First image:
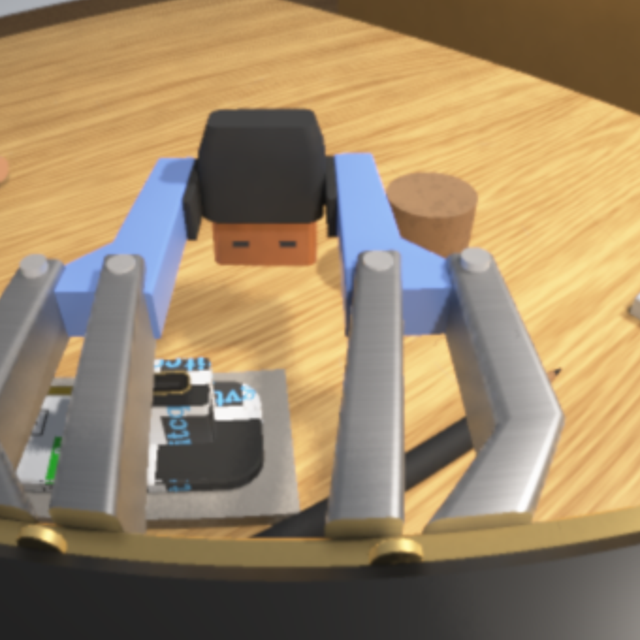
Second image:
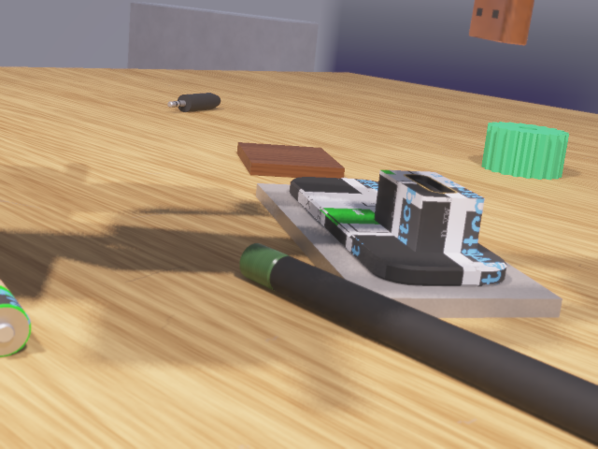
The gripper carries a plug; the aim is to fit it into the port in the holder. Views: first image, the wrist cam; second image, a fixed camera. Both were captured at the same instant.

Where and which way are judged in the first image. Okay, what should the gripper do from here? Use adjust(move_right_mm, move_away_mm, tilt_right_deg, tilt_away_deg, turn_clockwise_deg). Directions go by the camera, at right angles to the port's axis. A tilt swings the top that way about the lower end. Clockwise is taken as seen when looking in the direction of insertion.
adjust(-32.5, 8.1, -1, -1, -5)
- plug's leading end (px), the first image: (265,258)
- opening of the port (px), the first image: (146,383)
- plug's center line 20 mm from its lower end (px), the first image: (262,175)
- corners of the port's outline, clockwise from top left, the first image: (106,375), (189,372), (188,391), (102,393)
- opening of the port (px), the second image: (429,183)
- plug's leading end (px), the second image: (496,40)
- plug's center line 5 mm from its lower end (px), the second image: (500,17)
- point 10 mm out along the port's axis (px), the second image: (434,147)
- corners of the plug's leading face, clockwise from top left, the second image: (466,35), (491,38), (529,45), (501,42)
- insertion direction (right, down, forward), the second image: [-0.10, 0.96, 0.25]
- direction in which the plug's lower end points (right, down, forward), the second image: [-0.12, 0.96, 0.26]
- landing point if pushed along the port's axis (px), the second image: (469,213)
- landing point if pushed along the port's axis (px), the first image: (274,387)
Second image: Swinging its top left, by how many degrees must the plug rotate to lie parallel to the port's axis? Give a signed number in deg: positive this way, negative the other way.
1
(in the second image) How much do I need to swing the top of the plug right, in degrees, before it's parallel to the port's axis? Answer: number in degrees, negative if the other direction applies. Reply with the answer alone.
-1
